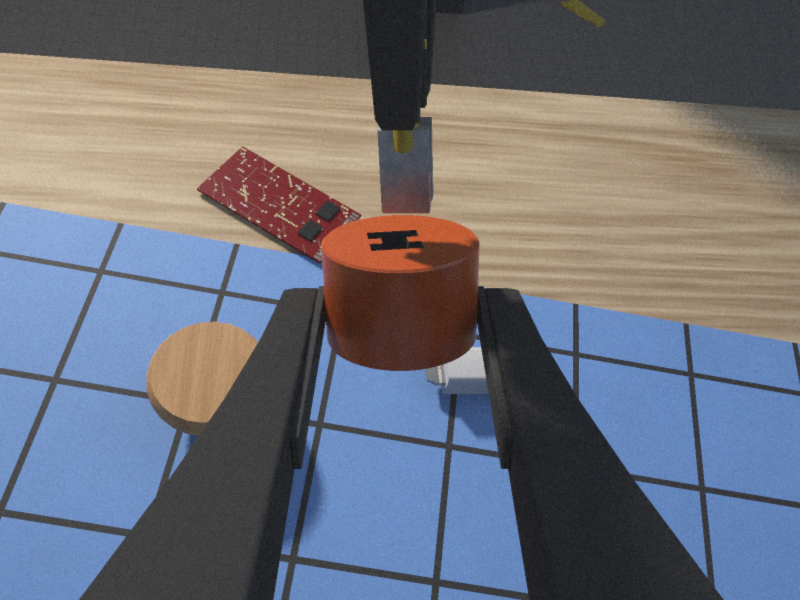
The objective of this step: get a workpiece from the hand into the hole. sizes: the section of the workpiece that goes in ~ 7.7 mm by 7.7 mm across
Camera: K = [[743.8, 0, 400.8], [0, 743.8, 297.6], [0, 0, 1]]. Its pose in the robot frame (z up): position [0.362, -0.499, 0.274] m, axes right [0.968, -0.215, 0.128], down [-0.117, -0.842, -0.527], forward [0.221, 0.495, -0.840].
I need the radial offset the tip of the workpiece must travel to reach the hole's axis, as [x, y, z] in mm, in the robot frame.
[-1.9, 1.9, -1.3]

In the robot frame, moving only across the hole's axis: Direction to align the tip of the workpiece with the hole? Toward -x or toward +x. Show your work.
Move to the right ≈ -2.4 mm, along [0.97, -0.20, 0.14]
Move away from the viewer ≈ 1.8 mm, along [0.25, 0.81, -0.54]
x: -2.4 × 0.97 + 1.8 × 0.25 = -1.9 mm
=> -x

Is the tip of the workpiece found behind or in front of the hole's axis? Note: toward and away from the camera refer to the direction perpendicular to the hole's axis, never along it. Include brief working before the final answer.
Tip at [408, 205], hole at [394, 240]
Gap along the axis ≈ 6.7 mm
Pushed straight in, it lands at [408, 243]
Its miss has a component of 3.7 px toward the viewer
Scale that way ≈ 2.11 px/mm
Offset = 3.7 / 2.11 = 1.8 mm
=> in front

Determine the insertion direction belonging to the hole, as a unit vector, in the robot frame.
[0.00, -0.55, -0.83]

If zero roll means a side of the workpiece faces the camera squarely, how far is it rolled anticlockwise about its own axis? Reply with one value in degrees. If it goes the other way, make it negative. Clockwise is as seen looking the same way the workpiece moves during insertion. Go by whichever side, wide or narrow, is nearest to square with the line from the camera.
-7

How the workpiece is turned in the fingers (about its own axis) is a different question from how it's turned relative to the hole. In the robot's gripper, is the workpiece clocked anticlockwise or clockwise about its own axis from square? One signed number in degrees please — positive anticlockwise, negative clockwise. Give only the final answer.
0

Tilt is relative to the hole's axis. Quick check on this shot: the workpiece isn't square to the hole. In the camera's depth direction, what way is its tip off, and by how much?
Away from the camera, 3°

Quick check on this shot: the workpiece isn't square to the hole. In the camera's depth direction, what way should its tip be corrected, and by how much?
Toward the camera, 3°

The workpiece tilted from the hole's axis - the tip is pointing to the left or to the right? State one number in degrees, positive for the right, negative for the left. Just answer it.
1

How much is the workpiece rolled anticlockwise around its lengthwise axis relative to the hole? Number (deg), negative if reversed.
-14

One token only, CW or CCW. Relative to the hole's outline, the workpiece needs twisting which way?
CCW

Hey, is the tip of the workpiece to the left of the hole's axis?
no

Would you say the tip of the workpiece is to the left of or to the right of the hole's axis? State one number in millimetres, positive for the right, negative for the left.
2.4
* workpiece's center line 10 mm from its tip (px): [406, 145]
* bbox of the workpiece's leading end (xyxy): [382, 197, 433, 214]
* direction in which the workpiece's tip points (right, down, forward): [0.04, 0.88, 0.47]
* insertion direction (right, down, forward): [0.01, 0.90, 0.43]
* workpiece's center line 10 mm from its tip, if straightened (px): [407, 145]
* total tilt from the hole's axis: 3°
